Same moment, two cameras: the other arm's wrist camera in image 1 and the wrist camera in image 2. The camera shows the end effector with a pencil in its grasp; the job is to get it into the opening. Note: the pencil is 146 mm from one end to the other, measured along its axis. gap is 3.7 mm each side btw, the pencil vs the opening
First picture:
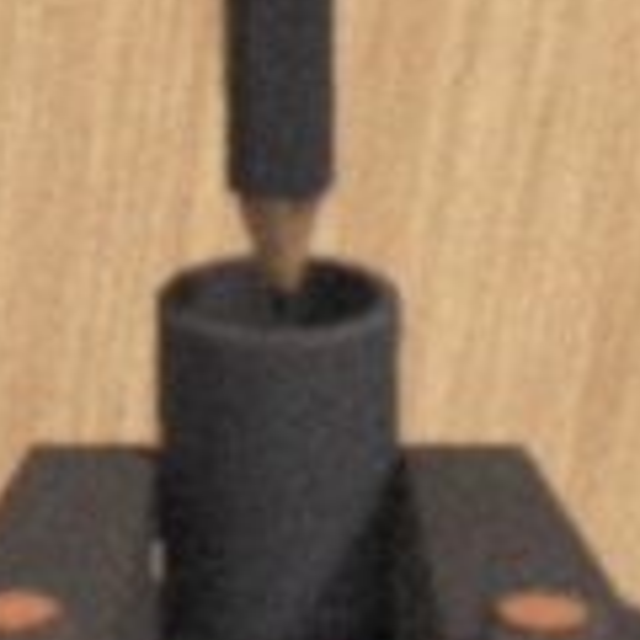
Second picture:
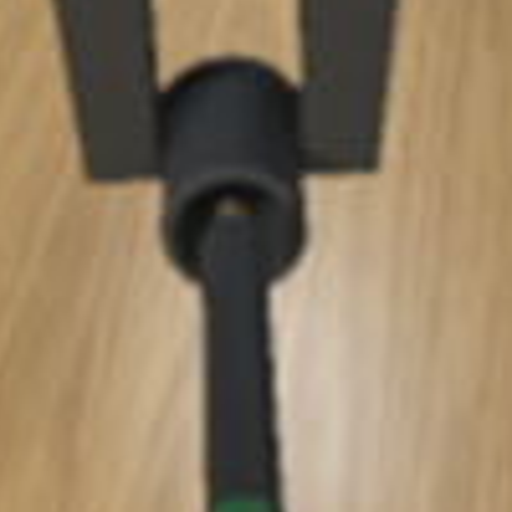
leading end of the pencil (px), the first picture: (280, 315)
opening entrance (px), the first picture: (277, 292)
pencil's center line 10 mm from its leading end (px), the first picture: (279, 183)
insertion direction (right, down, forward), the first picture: [0.00, 0.95, 0.32]
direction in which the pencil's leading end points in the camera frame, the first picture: [0.01, 0.95, 0.32]
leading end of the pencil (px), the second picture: (231, 199)
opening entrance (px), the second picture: (234, 234)
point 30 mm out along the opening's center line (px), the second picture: (239, 375)
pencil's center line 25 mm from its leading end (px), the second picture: (236, 312)
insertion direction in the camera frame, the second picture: [-0.03, -0.61, 0.79]
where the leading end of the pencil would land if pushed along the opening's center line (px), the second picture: (231, 199)
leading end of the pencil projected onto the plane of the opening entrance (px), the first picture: (280, 317)
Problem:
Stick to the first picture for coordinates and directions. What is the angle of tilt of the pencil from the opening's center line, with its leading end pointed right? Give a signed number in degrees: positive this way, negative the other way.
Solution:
0
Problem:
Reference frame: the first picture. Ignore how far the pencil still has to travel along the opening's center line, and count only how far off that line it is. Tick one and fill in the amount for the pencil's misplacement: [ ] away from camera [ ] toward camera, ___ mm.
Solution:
Toward camera, 5.0 mm
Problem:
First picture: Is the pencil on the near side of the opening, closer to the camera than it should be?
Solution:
Yes
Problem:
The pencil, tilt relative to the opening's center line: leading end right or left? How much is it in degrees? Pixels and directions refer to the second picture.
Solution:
0 degrees
